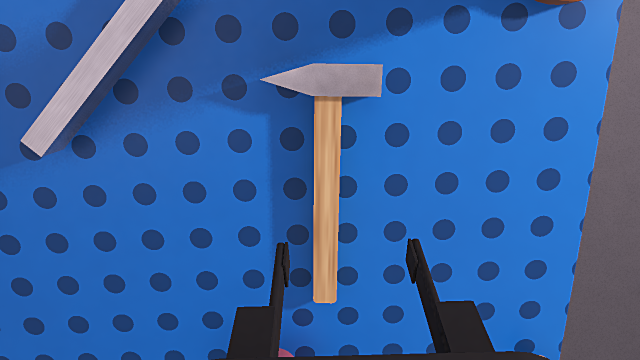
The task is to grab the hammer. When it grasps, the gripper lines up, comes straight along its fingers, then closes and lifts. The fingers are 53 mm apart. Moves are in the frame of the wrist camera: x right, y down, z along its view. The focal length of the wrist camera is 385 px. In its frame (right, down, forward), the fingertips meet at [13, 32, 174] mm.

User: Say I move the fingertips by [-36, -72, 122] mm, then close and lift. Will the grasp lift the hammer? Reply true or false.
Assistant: false
